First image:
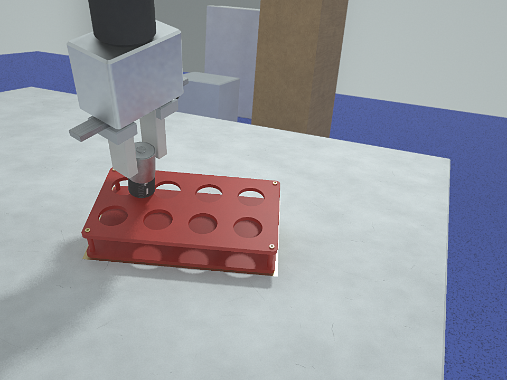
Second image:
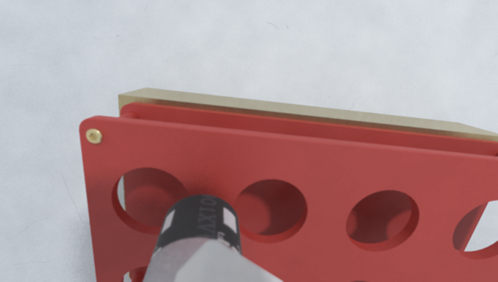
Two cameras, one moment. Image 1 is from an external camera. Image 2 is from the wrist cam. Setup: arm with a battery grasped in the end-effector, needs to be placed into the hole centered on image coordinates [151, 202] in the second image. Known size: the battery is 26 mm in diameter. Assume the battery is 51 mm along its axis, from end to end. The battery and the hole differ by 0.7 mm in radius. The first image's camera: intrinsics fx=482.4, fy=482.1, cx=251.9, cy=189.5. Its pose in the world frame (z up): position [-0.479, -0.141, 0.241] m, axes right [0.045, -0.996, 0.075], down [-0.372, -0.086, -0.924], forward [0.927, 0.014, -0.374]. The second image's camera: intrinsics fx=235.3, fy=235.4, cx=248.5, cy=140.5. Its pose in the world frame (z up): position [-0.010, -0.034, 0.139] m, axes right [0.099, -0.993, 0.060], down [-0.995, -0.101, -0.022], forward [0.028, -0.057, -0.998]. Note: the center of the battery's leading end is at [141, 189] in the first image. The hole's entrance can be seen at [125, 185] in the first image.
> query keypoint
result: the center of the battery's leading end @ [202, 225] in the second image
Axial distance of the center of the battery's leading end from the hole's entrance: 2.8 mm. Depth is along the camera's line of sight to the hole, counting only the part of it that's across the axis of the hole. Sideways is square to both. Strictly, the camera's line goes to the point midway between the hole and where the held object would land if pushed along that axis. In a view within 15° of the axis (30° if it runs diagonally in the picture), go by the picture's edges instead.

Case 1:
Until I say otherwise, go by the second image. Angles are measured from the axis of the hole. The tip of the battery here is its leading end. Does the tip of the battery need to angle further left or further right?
Further right
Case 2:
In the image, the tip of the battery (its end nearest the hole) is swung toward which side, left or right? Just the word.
left
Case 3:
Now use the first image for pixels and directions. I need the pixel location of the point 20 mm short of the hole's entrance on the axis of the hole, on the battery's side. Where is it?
[122, 170]
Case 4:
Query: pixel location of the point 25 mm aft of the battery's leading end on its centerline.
[141, 170]
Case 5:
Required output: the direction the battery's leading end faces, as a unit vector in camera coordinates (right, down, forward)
[-0.15, 0.72, 0.68]
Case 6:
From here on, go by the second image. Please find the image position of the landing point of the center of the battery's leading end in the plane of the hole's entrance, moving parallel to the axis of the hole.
[203, 220]
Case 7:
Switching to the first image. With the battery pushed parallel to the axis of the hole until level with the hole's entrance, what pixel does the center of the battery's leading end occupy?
[142, 191]
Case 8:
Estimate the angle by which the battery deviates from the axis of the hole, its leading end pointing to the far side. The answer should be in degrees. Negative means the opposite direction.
3
